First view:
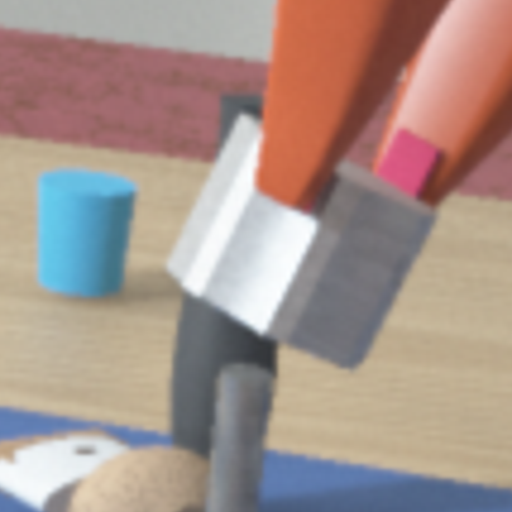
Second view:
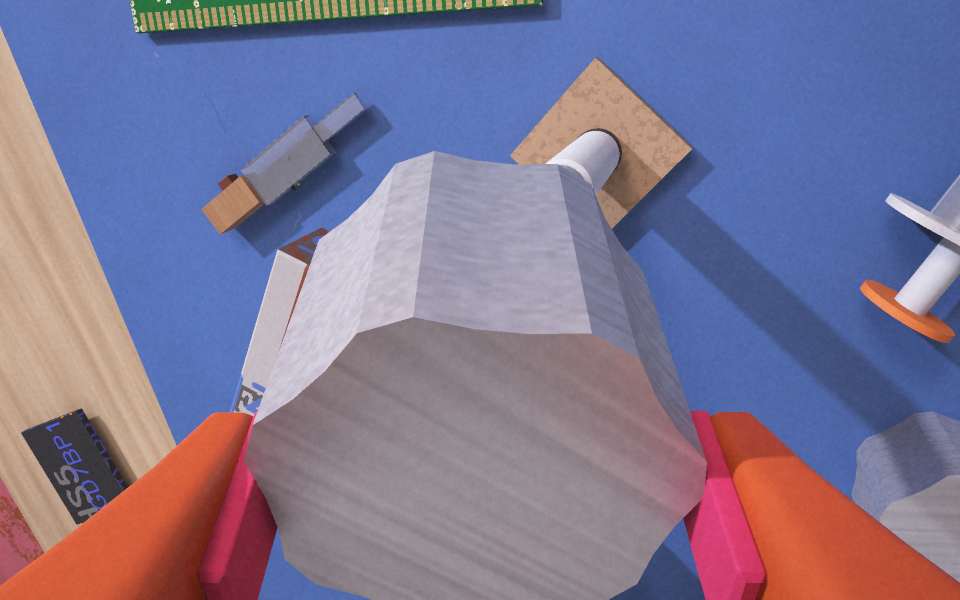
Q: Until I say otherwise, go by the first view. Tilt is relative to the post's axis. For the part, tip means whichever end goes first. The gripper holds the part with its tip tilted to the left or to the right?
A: The tip is tilted to the left.

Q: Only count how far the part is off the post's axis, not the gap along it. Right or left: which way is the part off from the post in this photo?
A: It's off to the right.

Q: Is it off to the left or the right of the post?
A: right

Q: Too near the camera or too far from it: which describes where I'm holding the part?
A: Too near the camera.

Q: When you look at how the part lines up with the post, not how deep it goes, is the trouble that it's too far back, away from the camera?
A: No

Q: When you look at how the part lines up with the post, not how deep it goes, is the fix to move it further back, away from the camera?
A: Yes

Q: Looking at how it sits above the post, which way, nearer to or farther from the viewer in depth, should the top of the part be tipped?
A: Toward the viewer

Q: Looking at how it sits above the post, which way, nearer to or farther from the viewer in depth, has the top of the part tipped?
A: Away from the viewer
